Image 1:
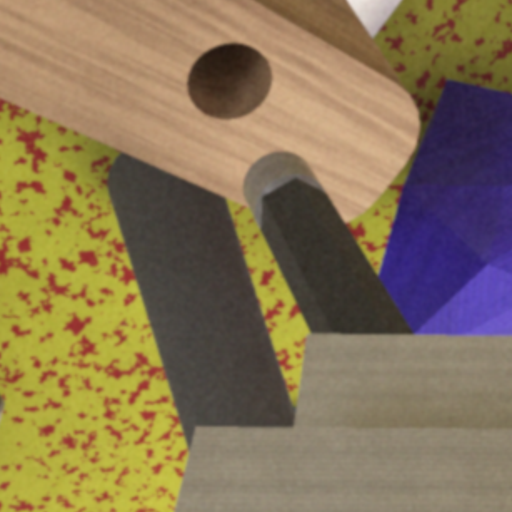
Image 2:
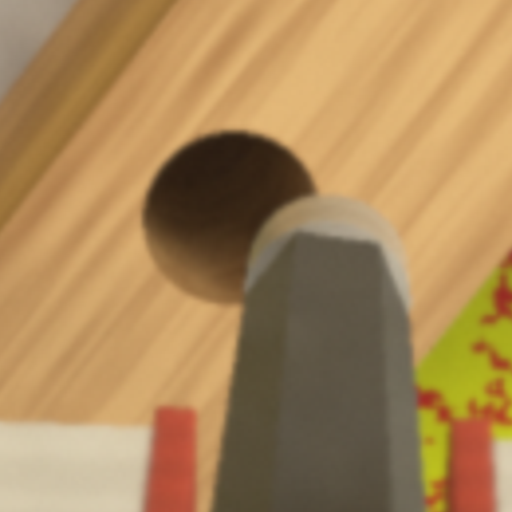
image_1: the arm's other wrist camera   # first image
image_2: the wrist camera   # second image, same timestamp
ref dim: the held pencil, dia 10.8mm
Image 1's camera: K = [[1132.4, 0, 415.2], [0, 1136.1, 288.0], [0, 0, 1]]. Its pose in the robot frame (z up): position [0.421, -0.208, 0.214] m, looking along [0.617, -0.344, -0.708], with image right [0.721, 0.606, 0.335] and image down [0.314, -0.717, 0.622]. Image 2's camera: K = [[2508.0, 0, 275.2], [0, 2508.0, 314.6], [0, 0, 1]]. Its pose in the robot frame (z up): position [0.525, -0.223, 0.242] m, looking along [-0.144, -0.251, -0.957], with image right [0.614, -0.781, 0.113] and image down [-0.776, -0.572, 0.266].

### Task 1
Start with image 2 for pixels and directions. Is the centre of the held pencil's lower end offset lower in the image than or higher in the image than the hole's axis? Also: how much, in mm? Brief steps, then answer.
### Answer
Leading end at [328, 268], hole at [232, 218]
Gap along the axis ≈ 22.6 mm
Pushed straight in, it lands at [289, 195]
Its miss has a component of 21.6 px toward the top of the picture
Scale that way ≈ 12.77 px/mm
Offset = 21.6 / 12.77 = 1.7 mm
So: higher, 1.7 mm

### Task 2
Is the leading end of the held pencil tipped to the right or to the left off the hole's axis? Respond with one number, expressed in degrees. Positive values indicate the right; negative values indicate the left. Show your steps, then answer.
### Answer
Leading end at [328, 268]
30 mm back along its center line: [323, 400]
If it were straight, that would be at [399, 401]
The difference has a component of 74.7 px to the left
At about 17.61 px/mm, that's 74.7 / 17.61 = 4.2 mm
Its rear end leans asin(4.2 / 30) = 8° that way, so its leading end points to the right
So: 8

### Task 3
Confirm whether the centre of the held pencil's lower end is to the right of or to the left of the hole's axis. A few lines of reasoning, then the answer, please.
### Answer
Leading end at [328, 268], hole at [232, 218]
Gap along the axis ≈ 22.6 mm
Pushed straight in, it lands at [289, 195]
Its miss has a component of 57.0 px to the right
Scale that way ≈ 13.03 px/mm
Offset = 57.0 / 13.03 = 4.4 mm
So: right
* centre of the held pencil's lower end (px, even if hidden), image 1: [277, 181]
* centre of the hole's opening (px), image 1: [230, 82]
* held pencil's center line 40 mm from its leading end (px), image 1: [357, 326]
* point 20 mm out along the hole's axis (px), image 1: [260, 149]
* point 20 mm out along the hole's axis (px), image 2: [260, 285]
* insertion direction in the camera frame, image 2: [-0.11, -0.27, 0.96]
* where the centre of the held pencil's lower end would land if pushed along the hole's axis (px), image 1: [242, 104]
